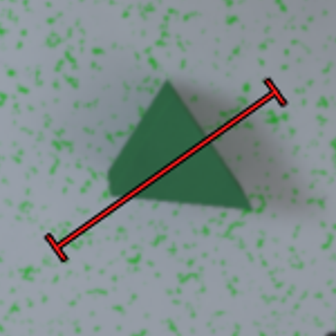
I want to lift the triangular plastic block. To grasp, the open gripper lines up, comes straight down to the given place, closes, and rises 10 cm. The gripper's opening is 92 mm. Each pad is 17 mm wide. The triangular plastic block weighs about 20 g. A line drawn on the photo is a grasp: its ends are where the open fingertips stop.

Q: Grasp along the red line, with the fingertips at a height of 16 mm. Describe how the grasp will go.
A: It's held firmly, and lifts cleanly.
